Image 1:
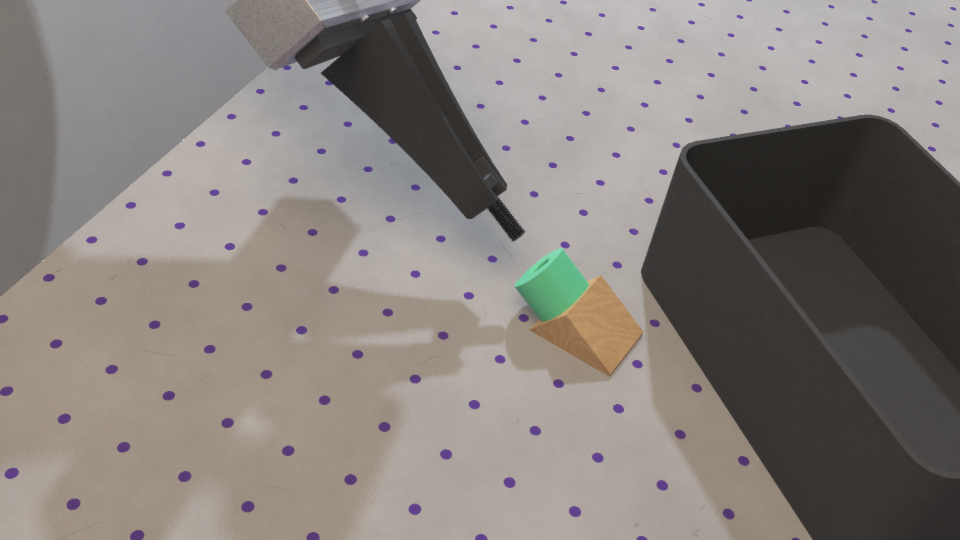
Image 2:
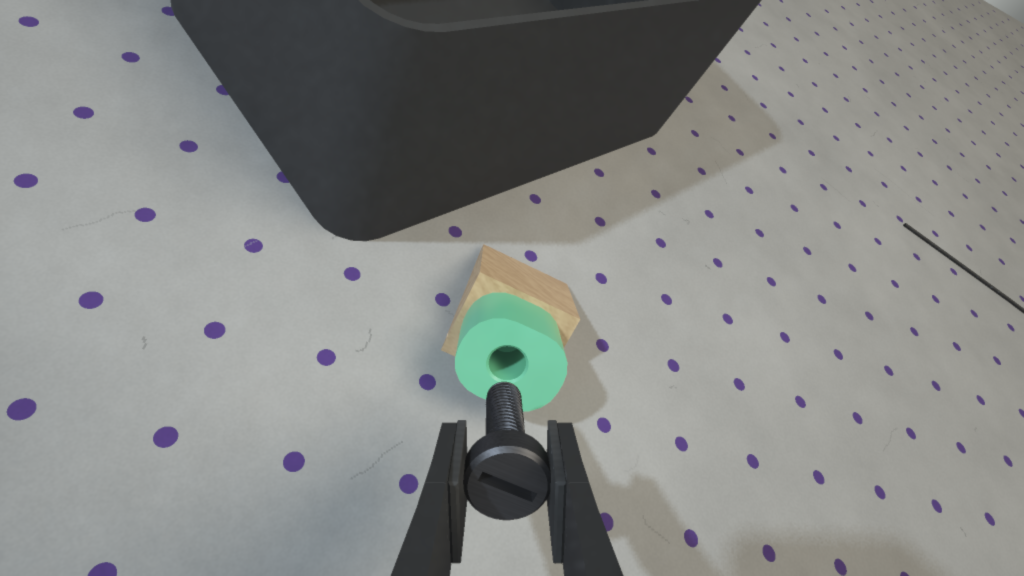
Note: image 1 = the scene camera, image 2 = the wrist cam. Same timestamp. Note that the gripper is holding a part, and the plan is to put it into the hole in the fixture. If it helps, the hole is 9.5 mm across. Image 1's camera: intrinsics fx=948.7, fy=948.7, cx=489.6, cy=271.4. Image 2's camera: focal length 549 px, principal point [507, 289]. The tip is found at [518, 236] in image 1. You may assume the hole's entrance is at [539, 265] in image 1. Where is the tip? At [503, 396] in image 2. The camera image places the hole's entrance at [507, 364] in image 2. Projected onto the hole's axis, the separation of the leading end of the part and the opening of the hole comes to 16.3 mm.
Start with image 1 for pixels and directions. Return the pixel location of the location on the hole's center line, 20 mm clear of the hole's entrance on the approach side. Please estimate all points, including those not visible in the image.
[513, 230]

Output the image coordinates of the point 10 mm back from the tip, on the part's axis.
[505, 219]

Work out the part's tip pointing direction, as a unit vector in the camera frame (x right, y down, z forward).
[0.61, 0.78, 0.17]

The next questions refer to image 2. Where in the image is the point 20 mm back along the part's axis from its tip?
[506, 449]

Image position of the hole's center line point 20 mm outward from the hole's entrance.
[508, 405]

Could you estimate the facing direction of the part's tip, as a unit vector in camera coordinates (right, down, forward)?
[-0.03, -0.31, 0.95]

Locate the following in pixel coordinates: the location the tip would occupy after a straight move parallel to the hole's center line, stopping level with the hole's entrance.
[503, 364]

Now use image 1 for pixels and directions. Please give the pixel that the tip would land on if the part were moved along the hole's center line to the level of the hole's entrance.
[540, 265]

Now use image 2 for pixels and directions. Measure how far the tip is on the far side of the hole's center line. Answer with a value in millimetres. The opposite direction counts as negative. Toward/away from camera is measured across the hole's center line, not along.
0

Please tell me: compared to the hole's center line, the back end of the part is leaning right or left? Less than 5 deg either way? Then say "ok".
ok
